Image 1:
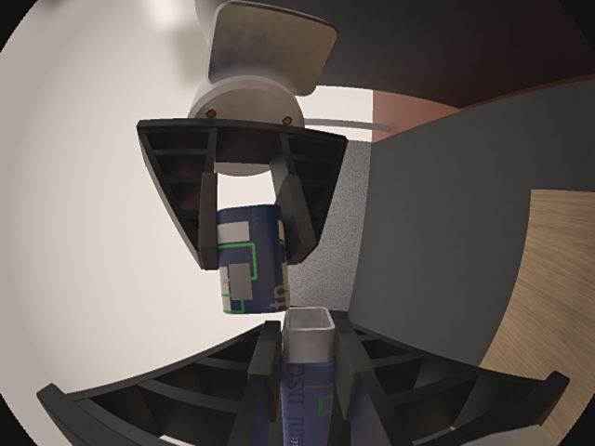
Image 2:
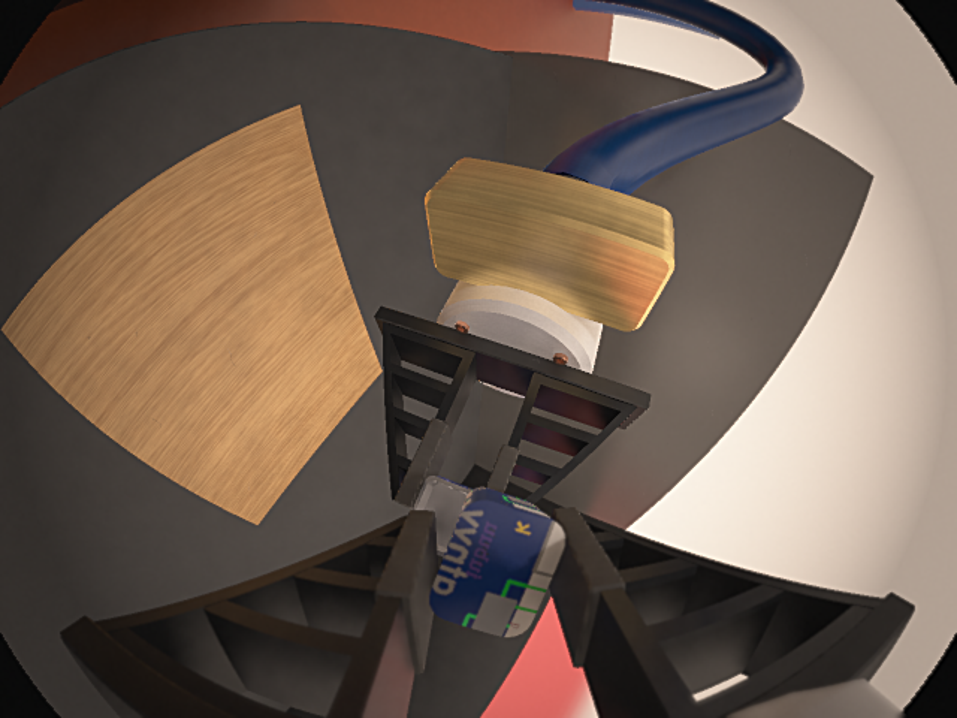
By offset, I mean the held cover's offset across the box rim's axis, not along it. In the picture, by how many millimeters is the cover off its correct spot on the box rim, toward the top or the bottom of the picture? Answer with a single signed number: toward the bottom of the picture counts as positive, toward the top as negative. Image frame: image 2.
+6 mm
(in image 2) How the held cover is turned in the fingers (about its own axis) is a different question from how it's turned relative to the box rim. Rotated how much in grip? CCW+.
-20.3°
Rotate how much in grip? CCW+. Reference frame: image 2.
+20.3°
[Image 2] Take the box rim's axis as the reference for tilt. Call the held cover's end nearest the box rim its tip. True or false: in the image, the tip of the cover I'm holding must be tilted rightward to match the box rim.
True
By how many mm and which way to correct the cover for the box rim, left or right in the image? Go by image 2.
14 mm left
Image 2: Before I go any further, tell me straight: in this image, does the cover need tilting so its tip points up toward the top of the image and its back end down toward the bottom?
No
